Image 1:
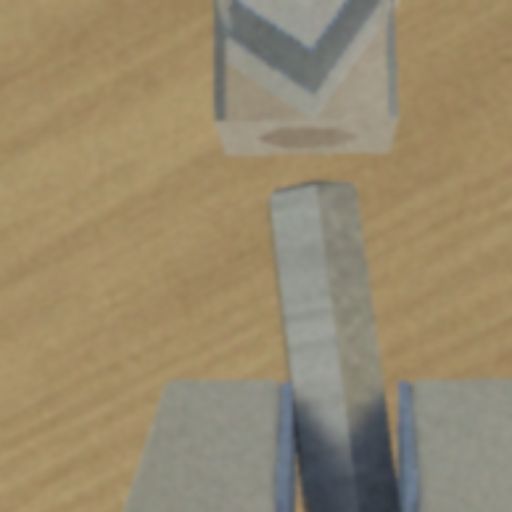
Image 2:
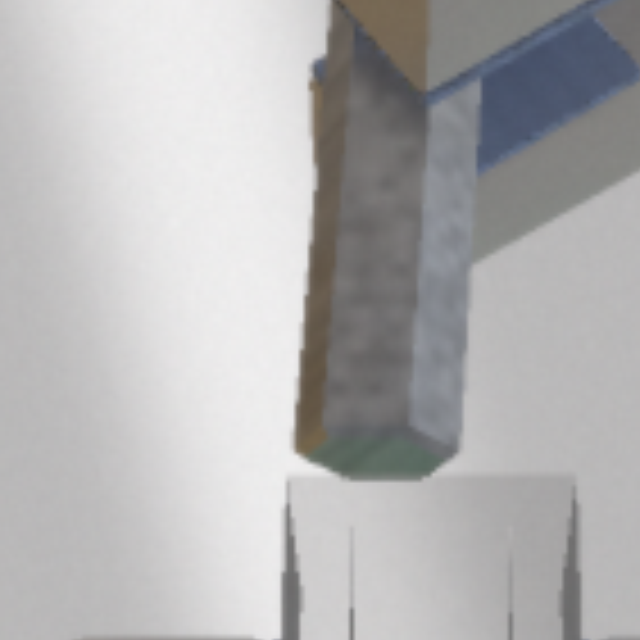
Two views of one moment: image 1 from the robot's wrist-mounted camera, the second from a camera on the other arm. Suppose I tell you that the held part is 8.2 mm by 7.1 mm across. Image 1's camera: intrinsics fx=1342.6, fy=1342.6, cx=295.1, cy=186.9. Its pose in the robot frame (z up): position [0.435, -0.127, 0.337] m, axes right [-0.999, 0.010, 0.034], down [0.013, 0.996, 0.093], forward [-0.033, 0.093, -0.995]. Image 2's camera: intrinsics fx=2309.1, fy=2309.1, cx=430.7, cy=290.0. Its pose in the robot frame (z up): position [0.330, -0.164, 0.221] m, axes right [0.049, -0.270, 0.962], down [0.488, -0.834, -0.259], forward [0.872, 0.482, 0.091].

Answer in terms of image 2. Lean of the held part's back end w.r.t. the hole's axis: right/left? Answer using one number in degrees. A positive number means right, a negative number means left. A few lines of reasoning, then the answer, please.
Tip at (375, 460)
10 mm back along its center line: (388, 268)
If it were straight, that would be at (377, 277)
The difference has a component of 11.2 px right
At about 20.14 px/mm, that's 11.2 / 20.14 = 0.6 mm
Its back end leans asin(0.6 / 10) = 3° that way, so its tip points left
Final answer: 3

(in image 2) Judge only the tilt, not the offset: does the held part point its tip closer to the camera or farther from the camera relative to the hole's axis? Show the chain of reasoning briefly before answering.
Tip at (375, 460)
10 mm back along its center line: (388, 268)
If it were straight, that would be at (377, 277)
The difference has a component of 10.6 px closer to the camera
At about 9.96 px/mm, that's 10.6 / 9.96 = 1.1 mm
Its back end leans asin(1.1 / 10) = 6° that way, so its tip points farther from the camera
Final answer: farther

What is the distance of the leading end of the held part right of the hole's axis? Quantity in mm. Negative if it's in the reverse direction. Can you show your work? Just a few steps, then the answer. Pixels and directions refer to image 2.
Tip at (375, 460), hole at (431, 536)
Gap along the axis ≈ 3.9 mm
Pushed straight in, it lands at (374, 535)
Its miss has a component of 56.7 px left
Scale that way ≈ 21.3 px/mm
Offset = 56.7 / 21.3 = 2.7 mm
Final answer: -2.7

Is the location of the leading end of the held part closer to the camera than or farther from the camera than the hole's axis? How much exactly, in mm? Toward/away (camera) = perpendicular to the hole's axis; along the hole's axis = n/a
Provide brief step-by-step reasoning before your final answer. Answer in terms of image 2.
Image 2: tip at (375, 460), hole at (431, 536)
Image 1: tip at (309, 191), hole at (307, 137)
Let g be the gap along the axis, d the offset away from image 2's camera, and s the offset to the right in image 2
s ≈ -2.7 mm
In image 2 it looks 3.6 mm out along the axis: 0.92 g - 0.39 d - 0.01 s = 3.6
In image 1 it looks 0.1 mm across the axis (right is positive): -1.0 d - 0.02 s = 0.1
Solving: g = 3.9 mm, d = 0.0 mm
Final answer: 0.0 mm

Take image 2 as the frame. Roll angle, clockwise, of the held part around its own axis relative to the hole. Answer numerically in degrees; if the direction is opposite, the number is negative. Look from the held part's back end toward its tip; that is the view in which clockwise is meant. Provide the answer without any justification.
-23
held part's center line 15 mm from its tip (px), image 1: (333, 372)
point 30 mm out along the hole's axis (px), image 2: (431, 16)
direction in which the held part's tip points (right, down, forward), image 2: [-0.06, 0.92, -0.39]
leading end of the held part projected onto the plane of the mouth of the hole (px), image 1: (308, 144)

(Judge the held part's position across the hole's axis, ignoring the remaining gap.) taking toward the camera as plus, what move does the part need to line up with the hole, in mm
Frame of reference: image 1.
+2.7 mm

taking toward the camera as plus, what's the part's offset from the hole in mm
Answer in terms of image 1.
-2.7 mm
